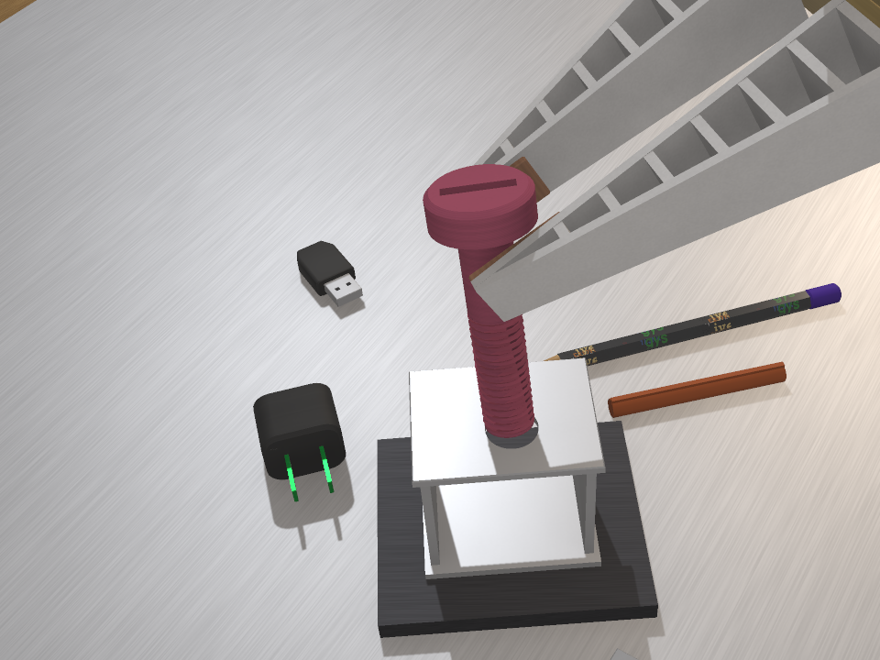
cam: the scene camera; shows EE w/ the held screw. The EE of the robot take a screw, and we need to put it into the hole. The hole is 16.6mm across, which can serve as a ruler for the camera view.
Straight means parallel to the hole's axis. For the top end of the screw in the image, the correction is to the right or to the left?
right

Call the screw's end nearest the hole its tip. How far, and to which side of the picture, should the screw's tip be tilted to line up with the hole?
4° to the left

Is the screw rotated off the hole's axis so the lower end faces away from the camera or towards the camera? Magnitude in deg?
towards, 11 degrees

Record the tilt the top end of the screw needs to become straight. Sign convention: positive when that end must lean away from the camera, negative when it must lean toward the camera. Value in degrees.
-11°

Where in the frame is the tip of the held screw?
x=509, y=422

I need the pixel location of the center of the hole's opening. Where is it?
x=511, y=427

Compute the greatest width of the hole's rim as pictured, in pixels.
54 px

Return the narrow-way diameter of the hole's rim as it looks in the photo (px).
41 px

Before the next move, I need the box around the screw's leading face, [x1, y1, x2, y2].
[486, 408, 533, 438]

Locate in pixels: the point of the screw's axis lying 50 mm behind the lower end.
x=491, y=285

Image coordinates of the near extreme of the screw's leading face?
x=509, y=437

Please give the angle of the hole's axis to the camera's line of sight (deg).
40 degrees

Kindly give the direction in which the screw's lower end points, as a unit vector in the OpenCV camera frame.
[0.14, 0.82, 0.55]

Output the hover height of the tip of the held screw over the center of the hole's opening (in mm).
3.2 mm

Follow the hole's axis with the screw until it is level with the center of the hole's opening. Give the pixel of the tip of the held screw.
x=509, y=429

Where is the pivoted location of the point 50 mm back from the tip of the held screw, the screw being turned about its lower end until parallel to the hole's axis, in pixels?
x=504, y=305
